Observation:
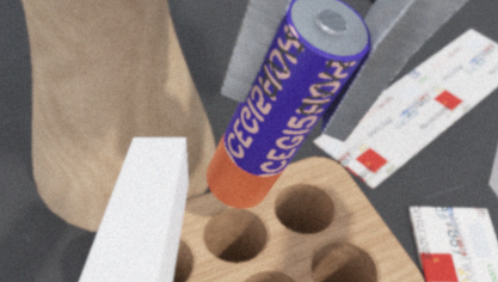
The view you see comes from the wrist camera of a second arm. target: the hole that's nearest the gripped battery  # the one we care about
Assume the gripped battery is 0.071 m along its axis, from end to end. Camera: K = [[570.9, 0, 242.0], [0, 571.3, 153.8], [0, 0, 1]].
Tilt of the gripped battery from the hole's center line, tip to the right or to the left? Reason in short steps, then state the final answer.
Tip at (237, 180)
50 mm back along its center line: (296, 80)
If it were straight, that would be at (242, 61)
The difference has a component of 54.7 px to the right
At about 3.92 px/mm, that's 54.7 / 3.92 = 14.0 mm
Its tail end leans asin(14.0 / 50) = 16° that way, so its tip points to the left
Final answer: left

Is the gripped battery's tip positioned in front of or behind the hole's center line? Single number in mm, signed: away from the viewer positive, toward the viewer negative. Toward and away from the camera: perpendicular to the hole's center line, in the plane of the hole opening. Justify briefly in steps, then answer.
Tip at (237, 180), hole at (235, 232)
Gap along the axis ≈ 23.7 mm
Pushed straight in, it lands at (235, 220)
Its miss has a component of 11.9 px away from the viewer
Scale that way ≈ 2.41 px/mm
Offset = 11.9 / 2.41 = 4.9 mm
Final answer: 4.9

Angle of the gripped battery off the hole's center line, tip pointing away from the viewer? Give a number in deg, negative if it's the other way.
5
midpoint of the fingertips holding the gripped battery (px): (286, 96)
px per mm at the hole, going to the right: 2.9
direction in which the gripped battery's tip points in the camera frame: [-0.31, 0.54, 0.78]
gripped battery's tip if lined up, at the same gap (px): (237, 192)
